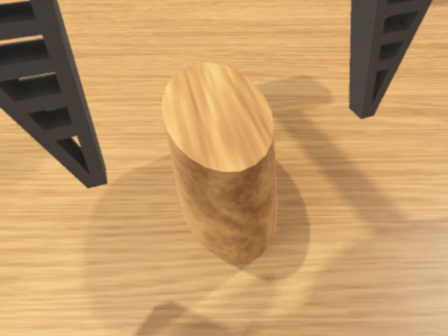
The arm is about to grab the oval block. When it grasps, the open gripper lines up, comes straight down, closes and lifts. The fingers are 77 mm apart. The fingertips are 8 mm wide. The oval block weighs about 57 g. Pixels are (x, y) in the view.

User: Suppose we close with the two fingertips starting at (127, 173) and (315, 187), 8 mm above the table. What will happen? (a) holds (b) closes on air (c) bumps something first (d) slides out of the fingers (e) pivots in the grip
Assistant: a
